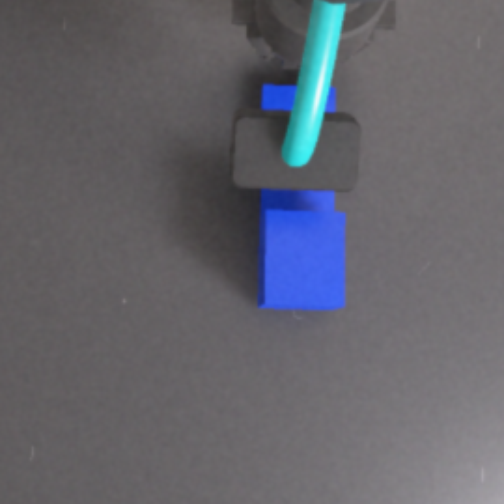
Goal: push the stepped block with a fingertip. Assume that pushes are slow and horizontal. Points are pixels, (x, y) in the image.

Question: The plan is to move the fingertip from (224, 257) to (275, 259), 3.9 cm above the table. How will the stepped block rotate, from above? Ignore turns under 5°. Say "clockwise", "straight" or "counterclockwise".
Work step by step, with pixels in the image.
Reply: In the image, it goes mostly right.
The center of mass is at (298, 230). Projected to the push's height, it's at (302, 226).
The push's line passes below the center of mass.
Pushing right, below the center of mass, turns it counterclockwise.
Answer: counterclockwise
